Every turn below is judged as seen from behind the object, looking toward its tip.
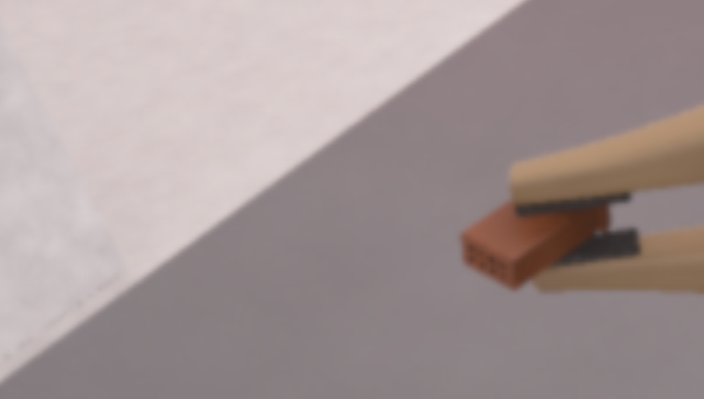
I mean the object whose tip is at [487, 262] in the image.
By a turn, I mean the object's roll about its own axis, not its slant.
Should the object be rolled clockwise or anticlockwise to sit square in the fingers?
Clockwise
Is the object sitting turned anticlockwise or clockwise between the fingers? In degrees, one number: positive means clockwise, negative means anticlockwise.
-12
